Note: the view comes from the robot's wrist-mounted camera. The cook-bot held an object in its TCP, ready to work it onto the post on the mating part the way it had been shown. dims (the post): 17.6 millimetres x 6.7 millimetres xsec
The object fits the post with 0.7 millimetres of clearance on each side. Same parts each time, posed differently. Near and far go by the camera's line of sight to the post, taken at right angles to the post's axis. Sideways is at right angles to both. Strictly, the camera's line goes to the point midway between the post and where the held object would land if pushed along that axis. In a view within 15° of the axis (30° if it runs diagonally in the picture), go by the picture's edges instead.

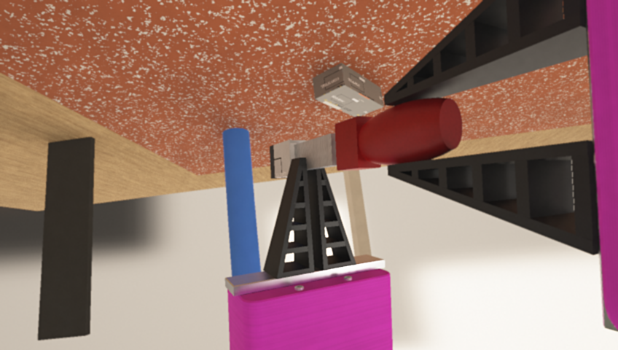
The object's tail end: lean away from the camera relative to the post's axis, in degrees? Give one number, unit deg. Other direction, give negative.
0.0
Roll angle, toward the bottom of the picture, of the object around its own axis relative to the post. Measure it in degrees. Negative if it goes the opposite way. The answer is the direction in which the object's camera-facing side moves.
0.0
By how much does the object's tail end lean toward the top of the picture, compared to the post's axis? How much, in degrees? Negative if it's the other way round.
0.0
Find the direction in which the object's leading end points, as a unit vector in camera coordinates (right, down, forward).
[-0.46, 0.03, 0.89]

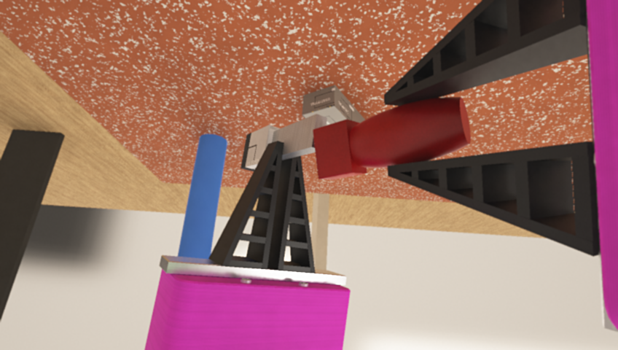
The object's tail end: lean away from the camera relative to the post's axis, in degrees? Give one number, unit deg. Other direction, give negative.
19.5
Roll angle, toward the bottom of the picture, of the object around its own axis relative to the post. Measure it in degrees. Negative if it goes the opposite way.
13.8
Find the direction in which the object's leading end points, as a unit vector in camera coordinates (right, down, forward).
[-0.78, 0.15, 0.61]

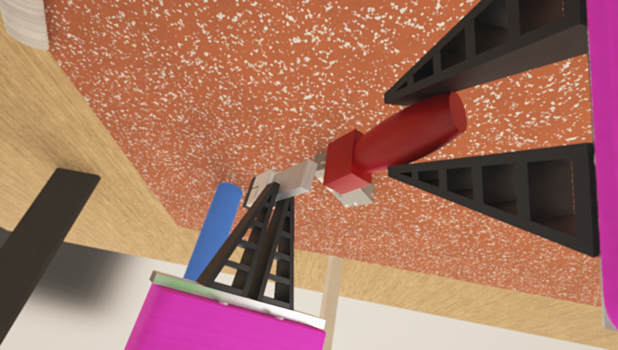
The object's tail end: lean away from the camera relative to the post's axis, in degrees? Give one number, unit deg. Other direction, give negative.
11.3
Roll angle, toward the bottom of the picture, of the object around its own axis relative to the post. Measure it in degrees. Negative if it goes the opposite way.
1.8
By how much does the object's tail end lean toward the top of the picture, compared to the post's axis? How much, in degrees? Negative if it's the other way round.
3.7
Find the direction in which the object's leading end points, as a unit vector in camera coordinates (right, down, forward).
[-0.62, 0.29, 0.73]

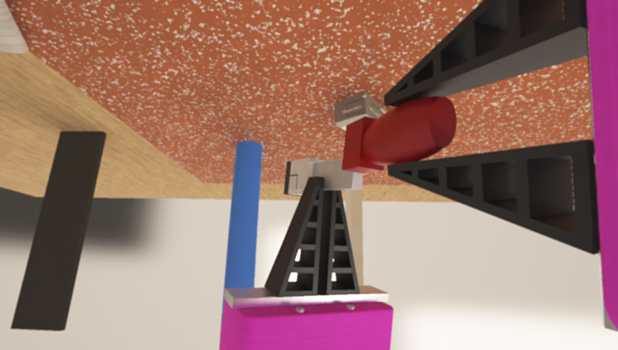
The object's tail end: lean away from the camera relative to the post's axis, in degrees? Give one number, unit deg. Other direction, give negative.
-7.6
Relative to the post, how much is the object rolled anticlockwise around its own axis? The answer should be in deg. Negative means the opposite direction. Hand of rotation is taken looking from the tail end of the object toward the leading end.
-1.1
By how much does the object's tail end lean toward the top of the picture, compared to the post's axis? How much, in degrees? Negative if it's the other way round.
2.3
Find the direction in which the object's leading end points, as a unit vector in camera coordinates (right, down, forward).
[-0.33, 0.05, 0.94]

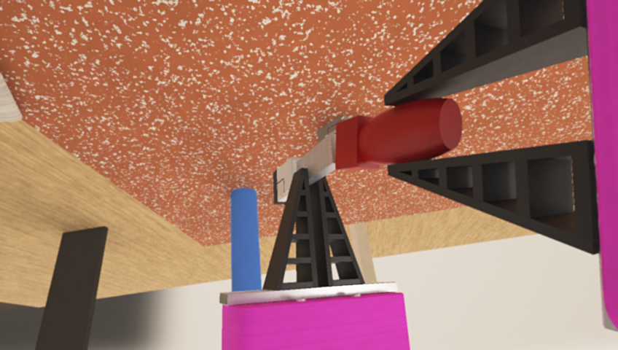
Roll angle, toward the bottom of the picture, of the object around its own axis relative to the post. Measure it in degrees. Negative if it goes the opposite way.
1.6
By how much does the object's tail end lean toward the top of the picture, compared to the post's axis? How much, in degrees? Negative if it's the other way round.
-12.6
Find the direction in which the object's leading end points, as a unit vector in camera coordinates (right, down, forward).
[-0.46, 0.03, 0.89]

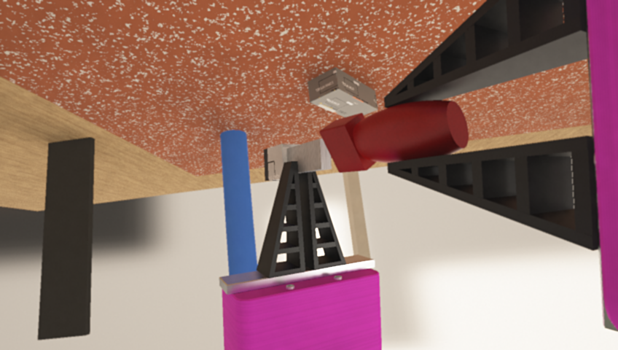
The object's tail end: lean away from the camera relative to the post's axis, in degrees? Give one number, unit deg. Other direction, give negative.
8.2
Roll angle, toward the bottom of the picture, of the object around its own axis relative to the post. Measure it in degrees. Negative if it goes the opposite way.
30.4
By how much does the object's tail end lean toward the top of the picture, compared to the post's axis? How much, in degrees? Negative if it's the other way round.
-1.9
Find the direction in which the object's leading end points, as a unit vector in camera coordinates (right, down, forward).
[-0.58, 0.03, 0.81]

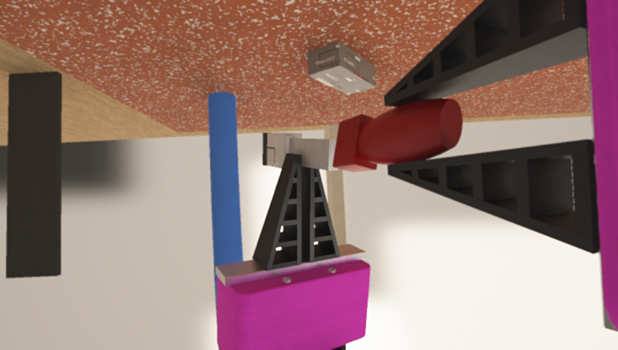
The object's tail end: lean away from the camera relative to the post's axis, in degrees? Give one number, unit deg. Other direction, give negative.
-4.0
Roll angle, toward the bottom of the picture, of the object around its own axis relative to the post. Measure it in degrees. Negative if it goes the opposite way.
-13.6
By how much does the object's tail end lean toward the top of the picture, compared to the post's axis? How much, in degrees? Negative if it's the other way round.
8.8
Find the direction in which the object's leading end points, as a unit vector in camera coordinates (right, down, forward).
[-0.46, 0.03, 0.89]
